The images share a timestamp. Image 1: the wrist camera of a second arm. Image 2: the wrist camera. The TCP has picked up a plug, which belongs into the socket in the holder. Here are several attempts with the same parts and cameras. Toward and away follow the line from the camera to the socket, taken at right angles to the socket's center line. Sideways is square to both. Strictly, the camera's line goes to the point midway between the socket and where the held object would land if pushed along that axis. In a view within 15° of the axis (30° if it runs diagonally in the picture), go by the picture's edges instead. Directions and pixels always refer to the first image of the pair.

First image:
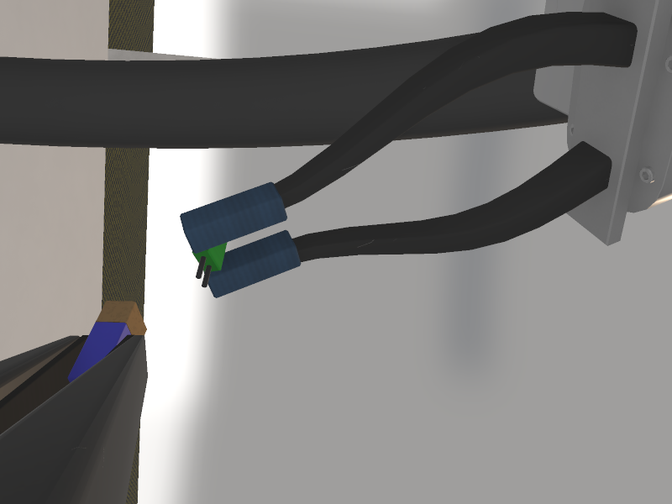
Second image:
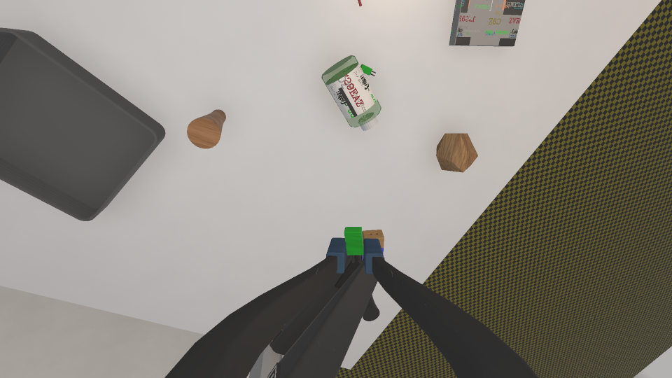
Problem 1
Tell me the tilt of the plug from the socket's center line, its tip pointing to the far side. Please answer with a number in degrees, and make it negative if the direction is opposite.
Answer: 4
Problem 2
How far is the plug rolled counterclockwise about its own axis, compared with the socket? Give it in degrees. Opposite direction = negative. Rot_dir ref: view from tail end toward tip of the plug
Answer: -11
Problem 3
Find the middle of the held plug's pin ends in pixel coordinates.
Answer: (201, 281)
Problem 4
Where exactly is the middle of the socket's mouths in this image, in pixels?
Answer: (127, 314)
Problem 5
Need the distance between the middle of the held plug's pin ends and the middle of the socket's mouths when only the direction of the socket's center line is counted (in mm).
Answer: 0.7 mm

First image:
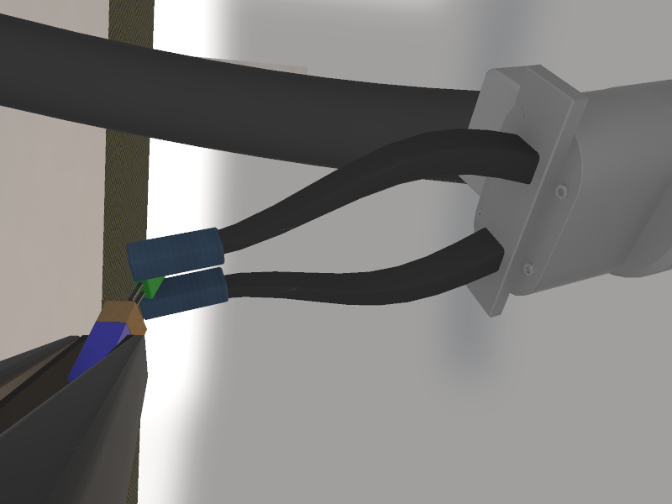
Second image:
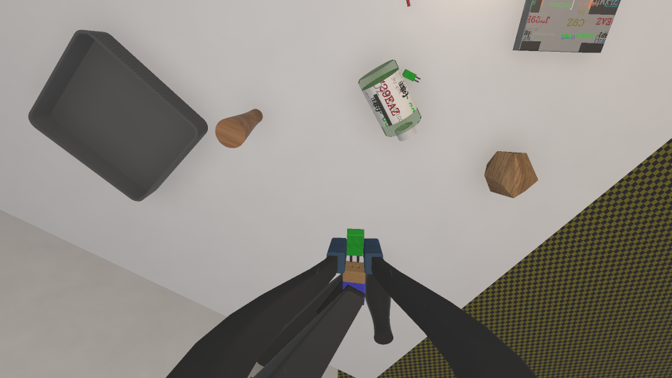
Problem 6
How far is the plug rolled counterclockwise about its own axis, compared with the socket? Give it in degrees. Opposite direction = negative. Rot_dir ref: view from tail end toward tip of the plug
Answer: 6
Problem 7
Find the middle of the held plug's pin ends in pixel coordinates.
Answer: (131, 304)
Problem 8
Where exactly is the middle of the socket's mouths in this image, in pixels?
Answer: (127, 314)
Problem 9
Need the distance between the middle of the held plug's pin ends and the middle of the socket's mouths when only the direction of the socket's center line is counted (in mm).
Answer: 3.6 mm

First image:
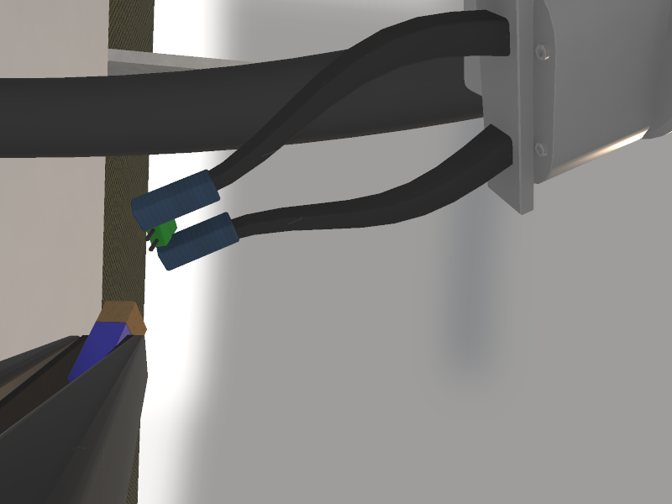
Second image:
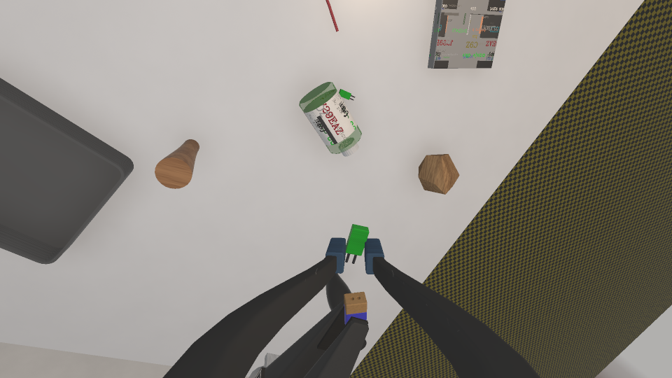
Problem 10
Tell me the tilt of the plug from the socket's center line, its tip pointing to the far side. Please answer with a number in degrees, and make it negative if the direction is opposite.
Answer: -16
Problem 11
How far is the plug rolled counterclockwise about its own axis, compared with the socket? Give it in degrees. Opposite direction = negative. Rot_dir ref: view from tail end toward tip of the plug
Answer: -8
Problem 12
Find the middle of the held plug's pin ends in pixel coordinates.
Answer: (149, 244)
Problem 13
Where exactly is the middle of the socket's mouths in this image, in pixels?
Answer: (127, 314)
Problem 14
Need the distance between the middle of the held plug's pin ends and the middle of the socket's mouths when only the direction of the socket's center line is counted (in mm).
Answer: 25.1 mm
